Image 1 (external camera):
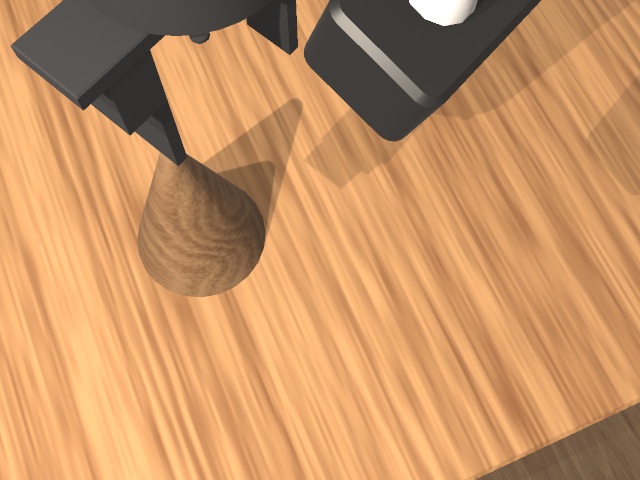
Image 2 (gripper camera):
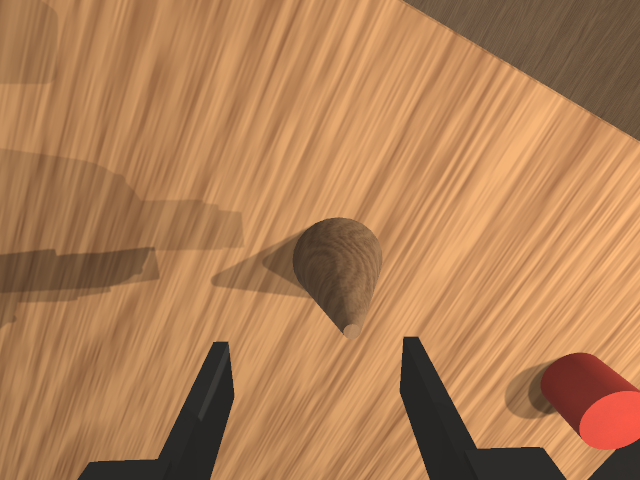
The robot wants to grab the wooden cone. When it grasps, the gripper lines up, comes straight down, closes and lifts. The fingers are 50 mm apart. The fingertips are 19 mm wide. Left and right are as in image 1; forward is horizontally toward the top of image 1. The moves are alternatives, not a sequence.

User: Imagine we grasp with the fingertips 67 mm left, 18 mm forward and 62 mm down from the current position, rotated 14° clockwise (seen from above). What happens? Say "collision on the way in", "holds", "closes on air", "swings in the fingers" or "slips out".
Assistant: closes on air

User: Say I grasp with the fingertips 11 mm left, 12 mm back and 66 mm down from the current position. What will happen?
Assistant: A finger catches its edge, and pushes it aside.

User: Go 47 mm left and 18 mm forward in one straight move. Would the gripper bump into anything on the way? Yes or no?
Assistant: No

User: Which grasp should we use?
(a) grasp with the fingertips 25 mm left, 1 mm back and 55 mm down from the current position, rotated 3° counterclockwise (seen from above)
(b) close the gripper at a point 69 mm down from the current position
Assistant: (a)

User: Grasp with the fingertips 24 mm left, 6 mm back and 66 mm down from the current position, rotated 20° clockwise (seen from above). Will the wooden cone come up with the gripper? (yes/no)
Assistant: yes

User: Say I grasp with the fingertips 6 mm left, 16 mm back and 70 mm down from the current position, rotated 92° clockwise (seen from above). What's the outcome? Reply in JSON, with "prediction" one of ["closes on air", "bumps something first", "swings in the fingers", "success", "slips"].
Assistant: {"prediction": "bumps something first"}

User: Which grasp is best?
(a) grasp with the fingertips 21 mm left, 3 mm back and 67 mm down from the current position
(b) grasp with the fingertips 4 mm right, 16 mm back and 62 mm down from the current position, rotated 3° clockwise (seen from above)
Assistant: (a)

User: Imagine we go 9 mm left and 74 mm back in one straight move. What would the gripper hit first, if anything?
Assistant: Nothing

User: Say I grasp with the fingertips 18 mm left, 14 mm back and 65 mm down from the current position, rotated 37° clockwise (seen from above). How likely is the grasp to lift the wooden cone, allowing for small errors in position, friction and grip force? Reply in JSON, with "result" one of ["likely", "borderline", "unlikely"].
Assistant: {"result": "borderline"}

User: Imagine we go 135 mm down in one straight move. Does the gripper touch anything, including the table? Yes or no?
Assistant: Yes

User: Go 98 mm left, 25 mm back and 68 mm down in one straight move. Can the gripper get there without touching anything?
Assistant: Yes
